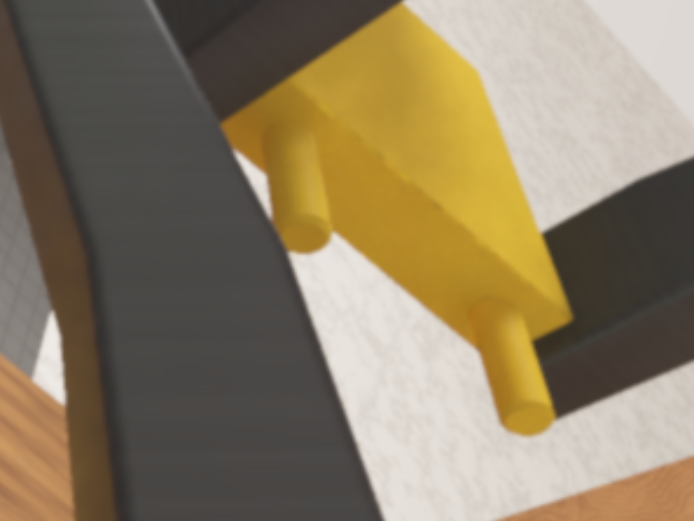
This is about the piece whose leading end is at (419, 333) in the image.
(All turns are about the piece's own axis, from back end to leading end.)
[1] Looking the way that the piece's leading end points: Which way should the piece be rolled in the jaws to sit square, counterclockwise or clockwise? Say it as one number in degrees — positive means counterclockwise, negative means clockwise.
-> 3
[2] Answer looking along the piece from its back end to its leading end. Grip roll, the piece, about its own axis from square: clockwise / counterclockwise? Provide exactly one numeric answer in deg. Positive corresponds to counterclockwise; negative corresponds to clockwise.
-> -3
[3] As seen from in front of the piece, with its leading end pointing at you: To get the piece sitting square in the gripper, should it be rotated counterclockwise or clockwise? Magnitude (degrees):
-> 3° clockwise
